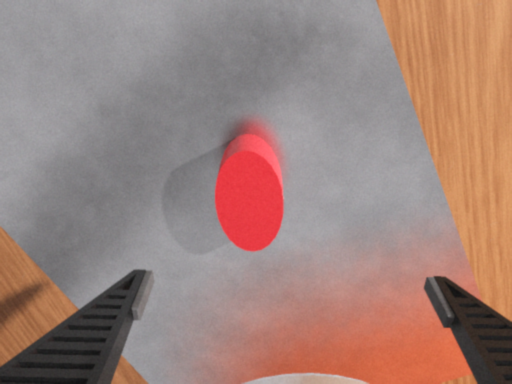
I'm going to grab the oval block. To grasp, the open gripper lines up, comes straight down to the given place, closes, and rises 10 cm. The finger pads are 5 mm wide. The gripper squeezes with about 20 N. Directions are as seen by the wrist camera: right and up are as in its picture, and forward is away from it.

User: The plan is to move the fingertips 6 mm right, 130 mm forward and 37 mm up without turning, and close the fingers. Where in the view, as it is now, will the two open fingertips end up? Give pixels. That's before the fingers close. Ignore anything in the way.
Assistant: (212, 177) and (351, 180)

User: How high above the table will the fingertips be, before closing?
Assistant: 18 mm

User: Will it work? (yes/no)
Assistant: yes
